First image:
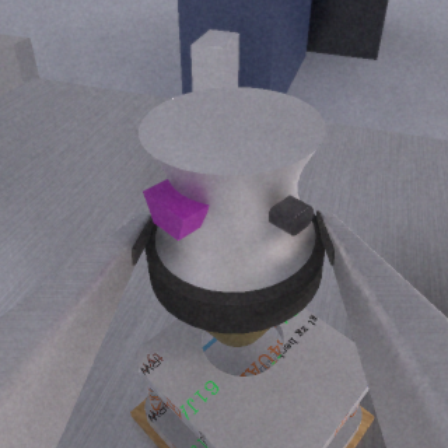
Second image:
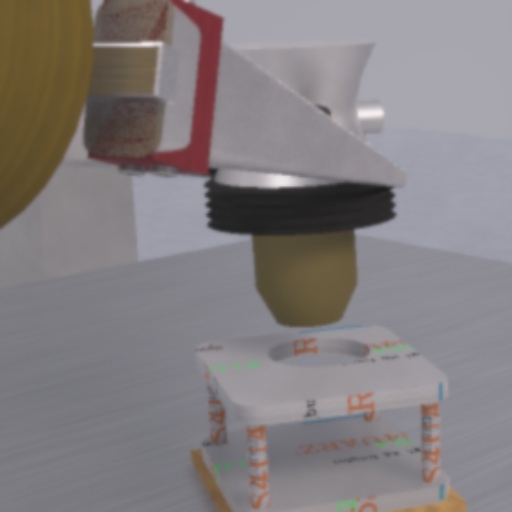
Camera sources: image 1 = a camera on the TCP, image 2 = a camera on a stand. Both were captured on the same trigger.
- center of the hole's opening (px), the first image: (243, 338)
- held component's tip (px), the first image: (238, 323)
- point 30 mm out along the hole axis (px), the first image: (245, 279)
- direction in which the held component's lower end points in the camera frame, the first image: [0.00, 0.84, 0.54]
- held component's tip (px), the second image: (309, 319)
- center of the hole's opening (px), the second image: (319, 351)
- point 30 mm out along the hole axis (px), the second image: (315, 250)
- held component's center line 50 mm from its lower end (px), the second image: (297, 145)
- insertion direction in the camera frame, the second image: [0.00, 0.96, 0.28]
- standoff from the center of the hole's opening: 0.99 cm
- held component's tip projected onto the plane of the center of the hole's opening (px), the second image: (310, 352)
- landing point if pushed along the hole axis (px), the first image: (237, 341)
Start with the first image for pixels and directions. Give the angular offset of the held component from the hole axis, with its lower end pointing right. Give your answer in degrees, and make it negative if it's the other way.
+2
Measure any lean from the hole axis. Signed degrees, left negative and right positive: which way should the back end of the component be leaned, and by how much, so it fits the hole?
+2°
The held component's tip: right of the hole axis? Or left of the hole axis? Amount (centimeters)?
left, 0.20 cm
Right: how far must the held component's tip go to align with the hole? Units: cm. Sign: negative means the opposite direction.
+0.20
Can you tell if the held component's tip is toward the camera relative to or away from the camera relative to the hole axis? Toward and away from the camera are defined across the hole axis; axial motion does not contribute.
toward
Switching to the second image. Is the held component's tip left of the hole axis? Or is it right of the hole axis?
left
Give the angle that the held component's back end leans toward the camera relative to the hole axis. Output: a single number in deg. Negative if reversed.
-1
